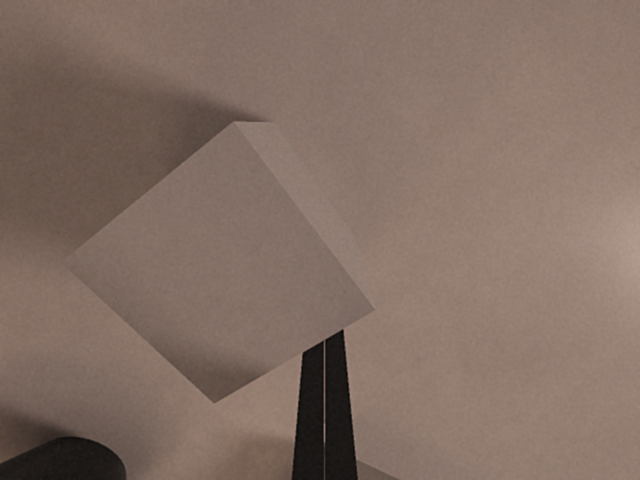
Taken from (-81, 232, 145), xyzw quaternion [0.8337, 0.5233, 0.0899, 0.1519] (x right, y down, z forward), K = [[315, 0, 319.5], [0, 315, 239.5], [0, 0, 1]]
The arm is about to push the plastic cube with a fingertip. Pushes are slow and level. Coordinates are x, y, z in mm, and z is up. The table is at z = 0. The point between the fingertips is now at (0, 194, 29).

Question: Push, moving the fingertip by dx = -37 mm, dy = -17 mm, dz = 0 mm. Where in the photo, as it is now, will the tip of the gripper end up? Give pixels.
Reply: (248, 284)

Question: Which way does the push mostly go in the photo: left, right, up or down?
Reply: left

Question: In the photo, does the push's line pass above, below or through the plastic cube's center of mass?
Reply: Below it

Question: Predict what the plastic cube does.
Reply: It slides, and turns clockwise by about 25° (seen from above).
